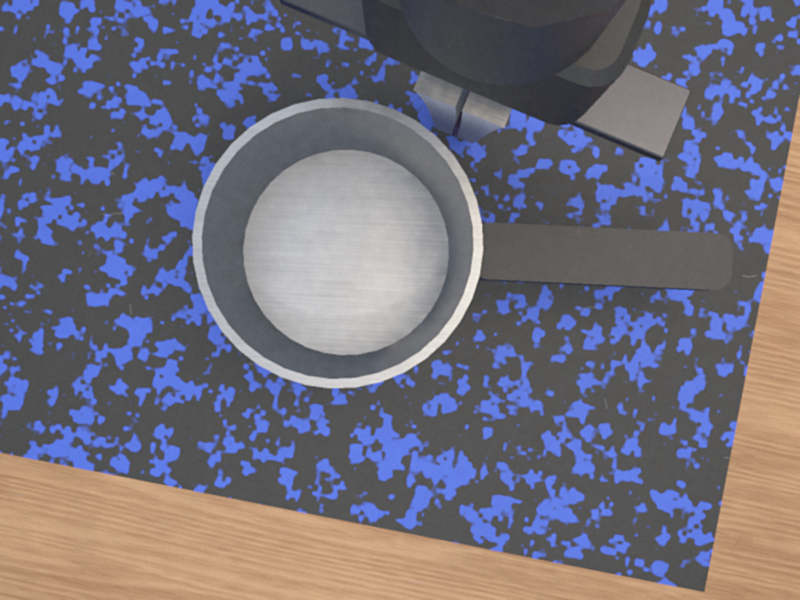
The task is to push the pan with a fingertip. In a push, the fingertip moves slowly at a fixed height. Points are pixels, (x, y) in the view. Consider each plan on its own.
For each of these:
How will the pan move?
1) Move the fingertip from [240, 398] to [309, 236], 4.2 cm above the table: It slides, and turns clockwise by about 15° (seen from above).
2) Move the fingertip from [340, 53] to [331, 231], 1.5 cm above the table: It slides, and turns counterclockwise by about 10° (seen from above).
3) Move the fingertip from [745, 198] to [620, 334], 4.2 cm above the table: It slides, and turns clockwise by about 25° (seen from above).
